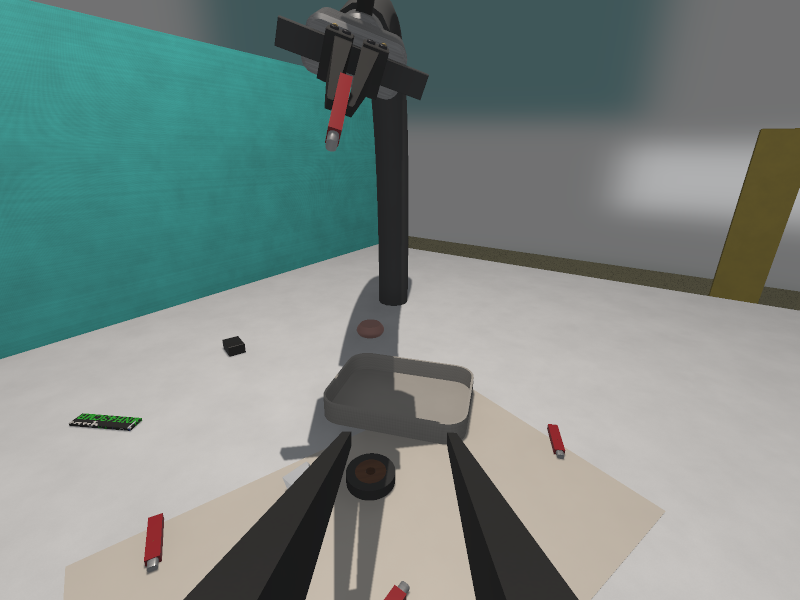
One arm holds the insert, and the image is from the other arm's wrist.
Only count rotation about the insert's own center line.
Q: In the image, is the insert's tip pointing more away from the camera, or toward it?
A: toward
